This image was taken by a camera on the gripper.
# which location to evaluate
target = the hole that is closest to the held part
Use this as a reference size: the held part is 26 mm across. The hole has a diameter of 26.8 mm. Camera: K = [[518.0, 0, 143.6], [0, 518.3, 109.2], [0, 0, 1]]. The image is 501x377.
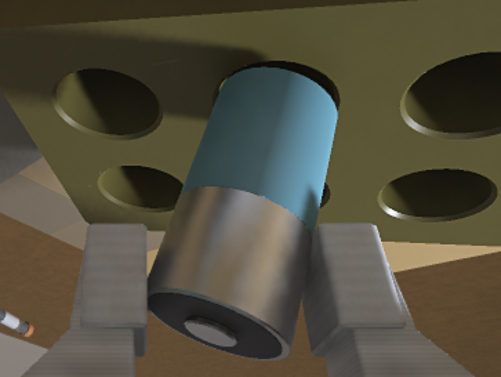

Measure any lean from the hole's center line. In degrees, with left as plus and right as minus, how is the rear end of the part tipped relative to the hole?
+12.3°
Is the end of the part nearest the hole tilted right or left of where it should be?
right
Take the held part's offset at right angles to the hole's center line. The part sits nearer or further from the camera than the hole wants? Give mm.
Nearer, 3.7 mm.
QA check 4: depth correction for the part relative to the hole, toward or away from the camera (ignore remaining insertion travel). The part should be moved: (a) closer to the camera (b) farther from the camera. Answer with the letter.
b
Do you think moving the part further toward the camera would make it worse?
Yes
